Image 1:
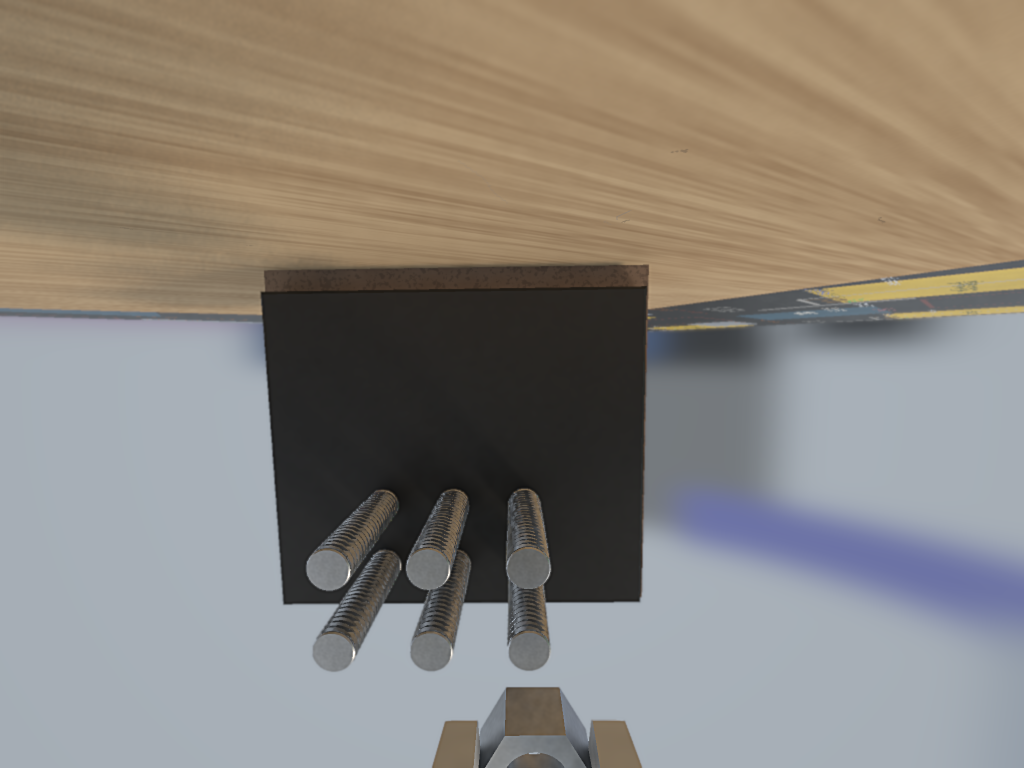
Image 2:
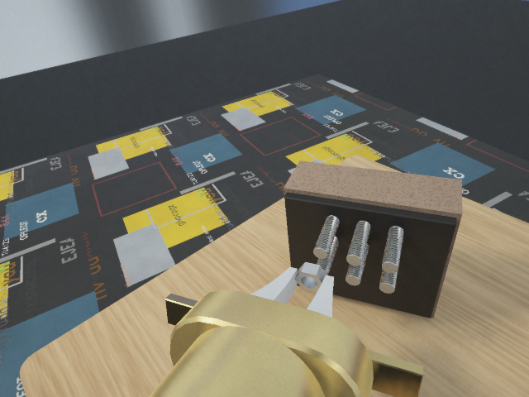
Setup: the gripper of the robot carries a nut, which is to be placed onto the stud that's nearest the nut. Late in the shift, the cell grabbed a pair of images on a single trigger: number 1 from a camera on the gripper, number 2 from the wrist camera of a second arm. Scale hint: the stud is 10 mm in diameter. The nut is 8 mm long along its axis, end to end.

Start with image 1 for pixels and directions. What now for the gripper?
It's lined up and straight, so slide it straight on.
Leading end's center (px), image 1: (532, 727)
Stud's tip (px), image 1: (529, 652)
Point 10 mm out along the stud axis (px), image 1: (531, 693)
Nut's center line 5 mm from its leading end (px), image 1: (534, 758)
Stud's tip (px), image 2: (320, 253)
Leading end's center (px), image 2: (313, 272)
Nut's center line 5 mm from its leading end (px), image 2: (310, 278)
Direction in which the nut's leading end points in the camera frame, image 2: [0.38, -0.59, 0.72]
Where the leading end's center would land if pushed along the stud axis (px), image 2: (320, 253)
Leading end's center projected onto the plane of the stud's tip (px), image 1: (529, 652)
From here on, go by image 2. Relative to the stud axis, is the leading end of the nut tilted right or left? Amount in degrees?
Right, 0.1°
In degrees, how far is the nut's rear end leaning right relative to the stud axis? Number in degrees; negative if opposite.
-0.1
